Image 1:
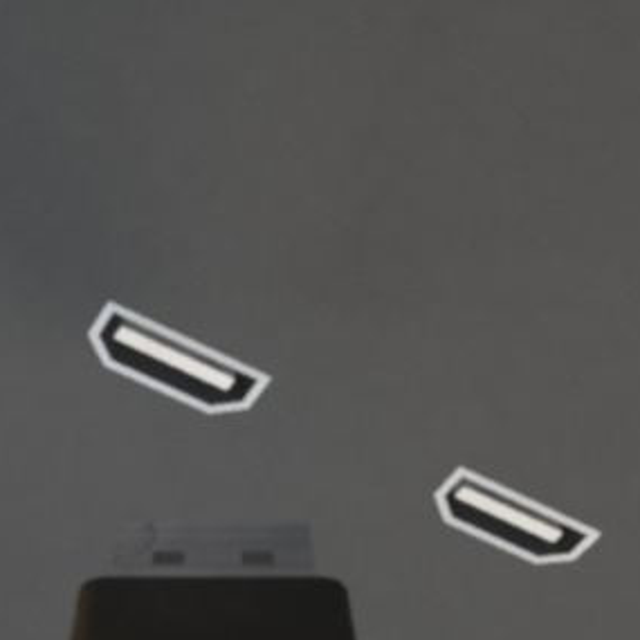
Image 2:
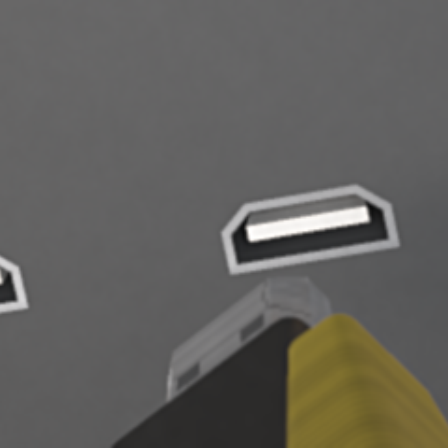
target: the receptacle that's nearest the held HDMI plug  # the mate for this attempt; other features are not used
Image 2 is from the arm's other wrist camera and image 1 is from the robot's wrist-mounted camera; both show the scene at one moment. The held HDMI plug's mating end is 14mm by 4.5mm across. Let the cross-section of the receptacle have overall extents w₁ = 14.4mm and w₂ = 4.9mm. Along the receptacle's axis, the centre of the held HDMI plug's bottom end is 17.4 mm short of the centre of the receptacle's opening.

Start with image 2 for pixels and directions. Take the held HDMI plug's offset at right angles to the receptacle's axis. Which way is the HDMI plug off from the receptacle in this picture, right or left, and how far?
Left, 5 mm
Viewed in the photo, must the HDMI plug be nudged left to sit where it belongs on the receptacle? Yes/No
No
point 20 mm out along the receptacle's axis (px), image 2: (302, 340)
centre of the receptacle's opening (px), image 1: (174, 364)
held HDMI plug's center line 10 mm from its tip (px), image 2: (242, 433)
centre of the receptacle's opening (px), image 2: (307, 227)
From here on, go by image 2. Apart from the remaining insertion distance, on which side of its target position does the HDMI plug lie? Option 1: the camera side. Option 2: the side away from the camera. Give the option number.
2
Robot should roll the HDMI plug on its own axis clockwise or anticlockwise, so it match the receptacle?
clockwise
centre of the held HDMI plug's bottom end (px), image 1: (213, 546)
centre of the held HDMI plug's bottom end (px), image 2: (240, 331)
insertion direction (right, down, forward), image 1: [0.05, -0.46, 0.89]
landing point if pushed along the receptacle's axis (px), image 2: (255, 235)
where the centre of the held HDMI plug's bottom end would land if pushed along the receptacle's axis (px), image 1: (222, 387)
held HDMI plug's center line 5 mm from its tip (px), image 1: (213, 593)
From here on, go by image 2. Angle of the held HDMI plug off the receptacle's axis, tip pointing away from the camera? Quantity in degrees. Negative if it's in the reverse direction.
-10
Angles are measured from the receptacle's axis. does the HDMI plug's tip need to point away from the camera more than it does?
yes
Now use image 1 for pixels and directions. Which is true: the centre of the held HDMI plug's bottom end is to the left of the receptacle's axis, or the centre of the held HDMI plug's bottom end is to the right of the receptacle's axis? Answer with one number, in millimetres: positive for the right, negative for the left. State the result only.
4
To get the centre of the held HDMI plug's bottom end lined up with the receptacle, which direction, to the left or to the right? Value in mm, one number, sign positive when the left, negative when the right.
4
